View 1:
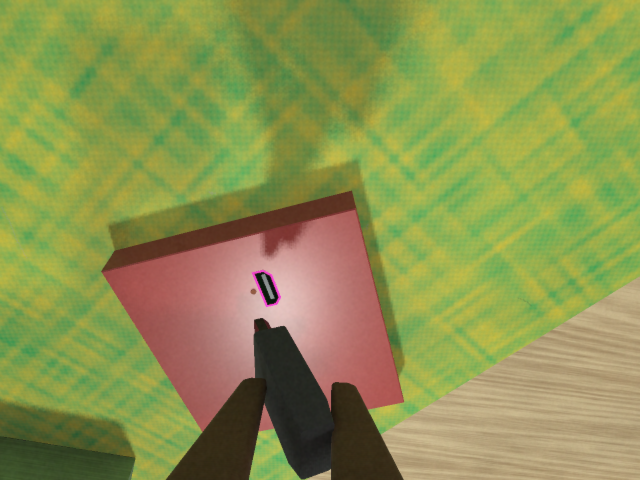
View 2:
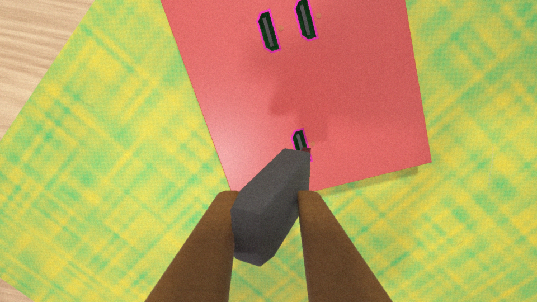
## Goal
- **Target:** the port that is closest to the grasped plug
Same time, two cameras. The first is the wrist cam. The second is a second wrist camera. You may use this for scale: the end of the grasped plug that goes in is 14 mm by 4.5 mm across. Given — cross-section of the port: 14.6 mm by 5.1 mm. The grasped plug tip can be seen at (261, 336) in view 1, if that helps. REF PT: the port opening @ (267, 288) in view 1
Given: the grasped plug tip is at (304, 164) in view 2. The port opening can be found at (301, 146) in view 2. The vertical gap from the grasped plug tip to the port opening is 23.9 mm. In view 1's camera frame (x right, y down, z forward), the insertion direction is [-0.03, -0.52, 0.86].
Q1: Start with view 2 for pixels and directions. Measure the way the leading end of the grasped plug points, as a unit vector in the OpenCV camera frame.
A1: [0.41, -0.36, 0.84]

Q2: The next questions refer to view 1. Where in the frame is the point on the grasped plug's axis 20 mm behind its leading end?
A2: (281, 378)

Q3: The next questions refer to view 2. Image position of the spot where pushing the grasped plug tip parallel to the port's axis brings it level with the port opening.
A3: (302, 145)

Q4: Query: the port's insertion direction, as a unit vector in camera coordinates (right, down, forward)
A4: [0.07, -0.31, 0.95]

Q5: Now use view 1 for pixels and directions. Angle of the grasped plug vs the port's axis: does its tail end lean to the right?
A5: Yes

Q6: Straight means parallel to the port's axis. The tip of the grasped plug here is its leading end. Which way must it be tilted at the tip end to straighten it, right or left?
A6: right

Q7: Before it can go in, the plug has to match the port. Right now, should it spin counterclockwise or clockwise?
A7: counterclockwise

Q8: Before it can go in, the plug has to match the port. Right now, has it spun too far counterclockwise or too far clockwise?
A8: clockwise

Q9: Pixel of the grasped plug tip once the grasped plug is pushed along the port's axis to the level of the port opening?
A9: (266, 289)

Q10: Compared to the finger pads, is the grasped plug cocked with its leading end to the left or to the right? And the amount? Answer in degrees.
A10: 24 deg left

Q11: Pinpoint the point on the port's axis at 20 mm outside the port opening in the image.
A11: (263, 326)

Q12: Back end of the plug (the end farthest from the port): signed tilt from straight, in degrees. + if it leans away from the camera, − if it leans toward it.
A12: -8°

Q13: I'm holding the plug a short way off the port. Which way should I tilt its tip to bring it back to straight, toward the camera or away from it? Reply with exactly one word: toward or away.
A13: toward

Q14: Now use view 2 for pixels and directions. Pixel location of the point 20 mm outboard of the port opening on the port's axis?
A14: (302, 162)
